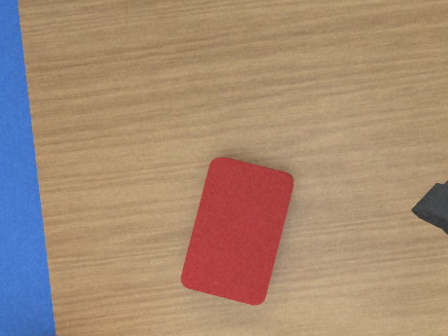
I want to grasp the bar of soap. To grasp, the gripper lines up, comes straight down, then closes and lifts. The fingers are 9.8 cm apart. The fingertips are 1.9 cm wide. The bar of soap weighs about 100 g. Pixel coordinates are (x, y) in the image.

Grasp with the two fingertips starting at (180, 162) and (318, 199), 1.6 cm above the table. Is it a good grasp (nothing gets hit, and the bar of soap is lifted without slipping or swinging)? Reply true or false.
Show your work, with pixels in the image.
Way in: clear.
The fingers overlap it by 1.0 cm from their tips.
Width at the pads: 5.6 cm
Once gripped, the pads press on it head-on.
Weight: about 100 g
Center of mass: (239, 227), 3.3 cm horizontally from the middle of where it's gripped
The pads can hold that.
Answer: true
